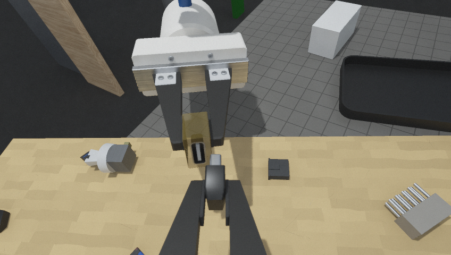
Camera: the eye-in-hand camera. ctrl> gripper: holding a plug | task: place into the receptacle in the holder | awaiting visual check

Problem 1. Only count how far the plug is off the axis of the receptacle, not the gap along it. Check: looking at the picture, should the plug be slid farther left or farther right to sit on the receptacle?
Farther left

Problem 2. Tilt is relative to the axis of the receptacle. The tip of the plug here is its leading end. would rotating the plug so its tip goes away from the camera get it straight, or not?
yes

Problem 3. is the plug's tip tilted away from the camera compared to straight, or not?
no

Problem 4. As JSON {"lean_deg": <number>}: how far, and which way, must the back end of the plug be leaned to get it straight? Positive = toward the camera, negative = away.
{"lean_deg": 7}

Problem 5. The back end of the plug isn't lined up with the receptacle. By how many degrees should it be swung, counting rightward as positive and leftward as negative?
+7°
